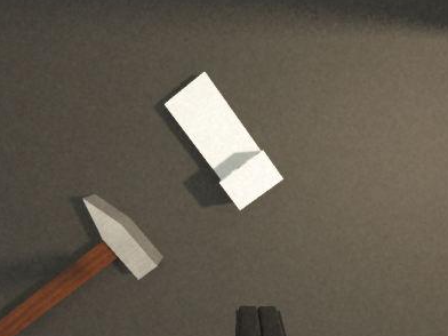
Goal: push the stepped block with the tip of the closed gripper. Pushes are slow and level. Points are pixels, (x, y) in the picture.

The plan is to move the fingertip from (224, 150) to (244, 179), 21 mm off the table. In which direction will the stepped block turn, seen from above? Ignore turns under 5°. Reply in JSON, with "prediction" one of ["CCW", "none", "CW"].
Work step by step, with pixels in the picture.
In the picture, it goes mostly down.
The center of mass is at (231, 153).
The push's line passes through the center of mass.
Pushing down, through the center of mass, slides it with almost no turn.
Answer: {"prediction": "none"}
